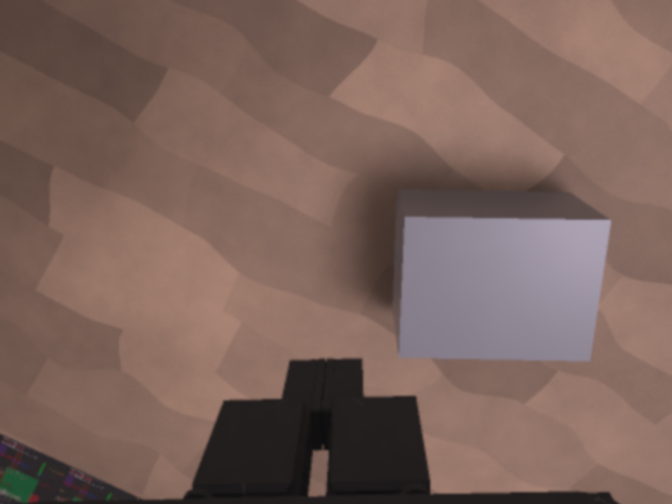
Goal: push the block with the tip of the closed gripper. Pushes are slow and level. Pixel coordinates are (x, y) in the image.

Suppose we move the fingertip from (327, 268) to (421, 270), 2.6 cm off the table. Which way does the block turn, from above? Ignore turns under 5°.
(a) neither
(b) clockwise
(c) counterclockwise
a
